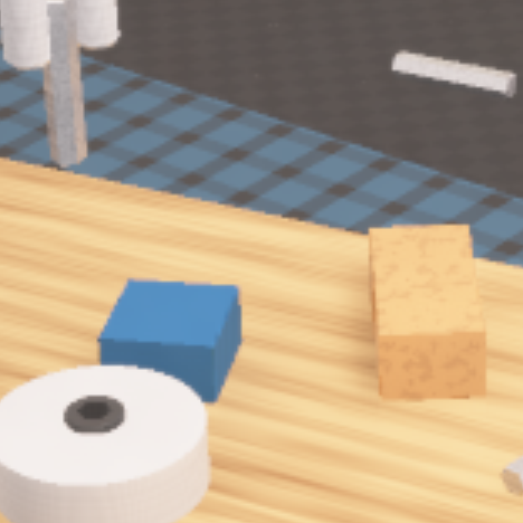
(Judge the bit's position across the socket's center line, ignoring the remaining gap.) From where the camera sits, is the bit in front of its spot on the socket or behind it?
in front
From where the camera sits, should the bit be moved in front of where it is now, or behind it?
behind
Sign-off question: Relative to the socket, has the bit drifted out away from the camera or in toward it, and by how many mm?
In toward the camera, 8.4 mm
